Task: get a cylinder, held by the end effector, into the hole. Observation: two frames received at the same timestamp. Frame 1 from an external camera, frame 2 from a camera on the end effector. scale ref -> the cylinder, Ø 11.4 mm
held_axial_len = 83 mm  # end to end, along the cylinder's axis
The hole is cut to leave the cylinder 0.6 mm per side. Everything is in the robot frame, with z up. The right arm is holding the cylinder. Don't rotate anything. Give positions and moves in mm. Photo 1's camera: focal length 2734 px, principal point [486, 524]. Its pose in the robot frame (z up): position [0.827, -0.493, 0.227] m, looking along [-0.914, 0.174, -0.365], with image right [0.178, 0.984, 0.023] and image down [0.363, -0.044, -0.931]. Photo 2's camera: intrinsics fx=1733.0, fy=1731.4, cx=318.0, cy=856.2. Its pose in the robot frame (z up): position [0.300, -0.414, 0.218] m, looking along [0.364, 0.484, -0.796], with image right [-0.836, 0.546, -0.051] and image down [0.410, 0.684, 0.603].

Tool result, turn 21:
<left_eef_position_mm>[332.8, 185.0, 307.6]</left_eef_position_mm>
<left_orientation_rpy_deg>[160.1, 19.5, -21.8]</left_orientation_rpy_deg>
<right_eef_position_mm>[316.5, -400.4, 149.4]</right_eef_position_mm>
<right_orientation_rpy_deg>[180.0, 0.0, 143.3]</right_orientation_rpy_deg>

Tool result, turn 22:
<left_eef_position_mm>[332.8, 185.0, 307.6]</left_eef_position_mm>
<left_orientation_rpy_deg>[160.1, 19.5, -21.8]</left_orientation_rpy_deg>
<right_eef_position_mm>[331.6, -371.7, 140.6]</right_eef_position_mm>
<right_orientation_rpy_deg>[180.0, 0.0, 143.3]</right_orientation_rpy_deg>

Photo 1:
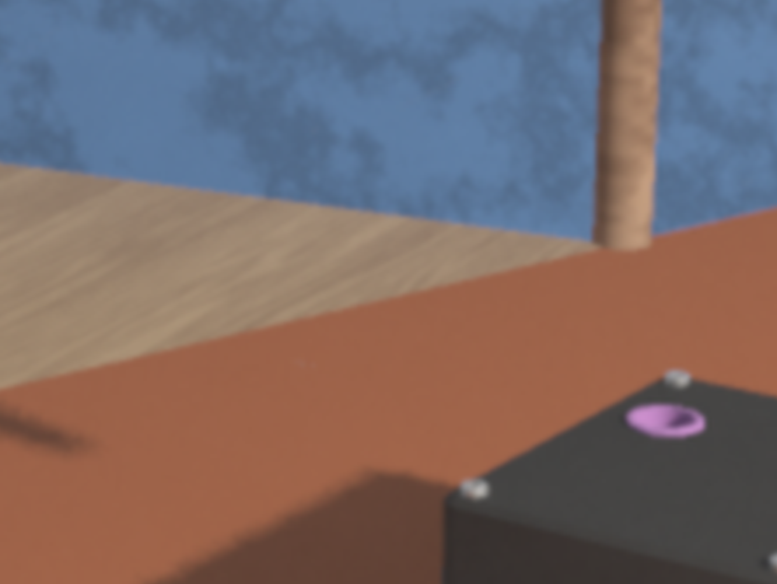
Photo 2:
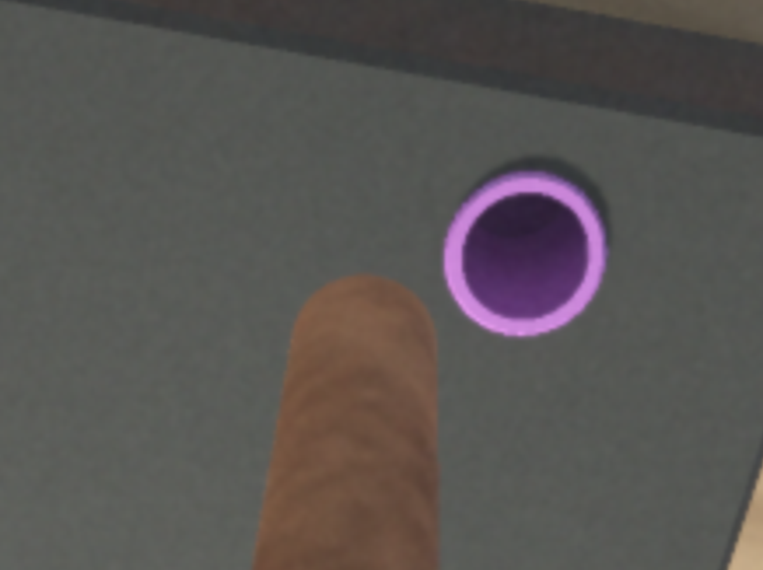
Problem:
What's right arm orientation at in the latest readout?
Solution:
[180.0, 0.0, 143.3]

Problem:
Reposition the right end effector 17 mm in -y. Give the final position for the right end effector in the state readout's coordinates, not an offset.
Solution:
[331.6, -388.7, 140.6]

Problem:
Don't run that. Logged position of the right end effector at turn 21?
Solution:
[316.5, -400.4, 149.4]
